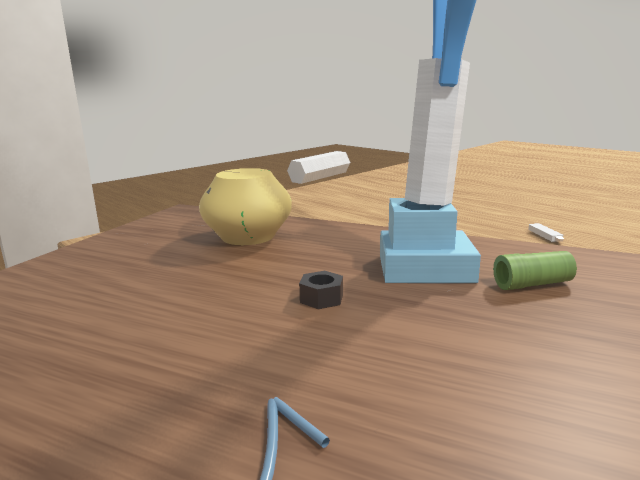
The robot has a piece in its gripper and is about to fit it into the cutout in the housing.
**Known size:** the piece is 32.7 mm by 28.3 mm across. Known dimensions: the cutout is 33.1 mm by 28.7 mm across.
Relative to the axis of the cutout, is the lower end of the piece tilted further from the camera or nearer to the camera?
nearer
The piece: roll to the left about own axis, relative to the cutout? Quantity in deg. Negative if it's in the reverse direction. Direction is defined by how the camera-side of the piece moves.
0
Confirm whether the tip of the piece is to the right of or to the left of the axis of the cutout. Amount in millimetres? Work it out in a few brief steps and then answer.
Lower end at [428, 200], cutout at [421, 204]
Gap along the axis ≈ 1.9 mm
Pushed straight in, it lands at [428, 203]
Its miss has a component of 6.4 px to the right
Scale that way ≈ 1.48 px/mm
Offset = 6.4 / 1.48 = 4.3 mm
So: 4.3 mm right
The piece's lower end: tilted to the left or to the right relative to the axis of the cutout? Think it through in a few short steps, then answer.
Lower end at [428, 200]
50 mm back along its center line: [436, 127]
If it were straight, that would be at [431, 127]
The difference has a component of 4.9 px to the right
At about 1.55 px/mm, that's 4.9 / 1.55 = 3.2 mm
Its top leans asin(3.2 / 50) = 4° that way, so its lower end points to the left
So: left
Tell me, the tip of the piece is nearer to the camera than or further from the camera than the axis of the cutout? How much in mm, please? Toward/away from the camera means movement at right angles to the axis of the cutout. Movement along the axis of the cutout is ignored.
Hard to tell from this view: probably between 7.0 mm nearer and 5.0 mm further. A closer look or another angle would help.
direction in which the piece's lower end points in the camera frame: [-0.06, 0.97, 0.25]
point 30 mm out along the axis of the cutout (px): [423, 160]
